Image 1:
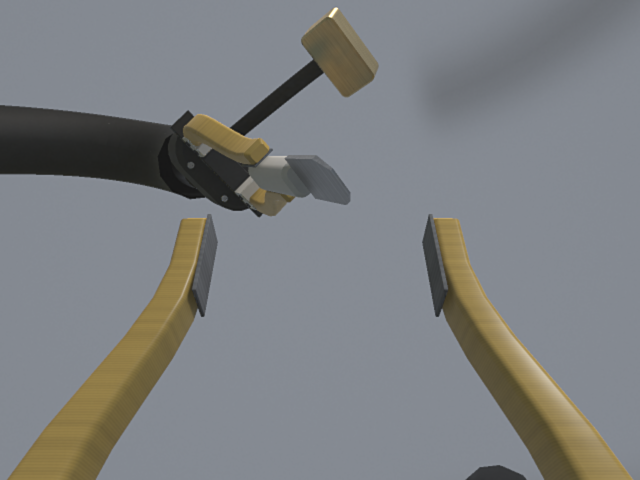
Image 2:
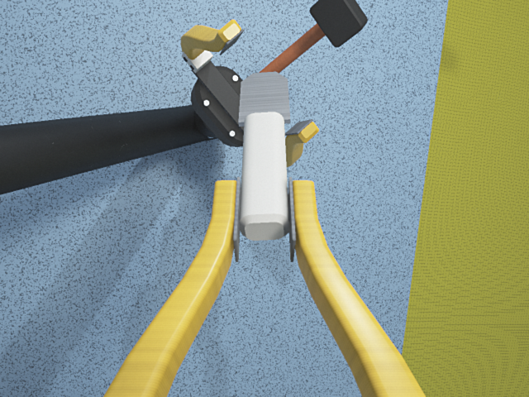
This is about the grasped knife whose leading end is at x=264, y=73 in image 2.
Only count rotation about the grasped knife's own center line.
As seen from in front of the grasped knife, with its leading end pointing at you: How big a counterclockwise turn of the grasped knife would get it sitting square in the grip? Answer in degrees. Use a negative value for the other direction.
4
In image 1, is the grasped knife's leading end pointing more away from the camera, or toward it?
toward
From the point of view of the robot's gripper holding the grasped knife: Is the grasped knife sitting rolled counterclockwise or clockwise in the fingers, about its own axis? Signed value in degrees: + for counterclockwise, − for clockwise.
4
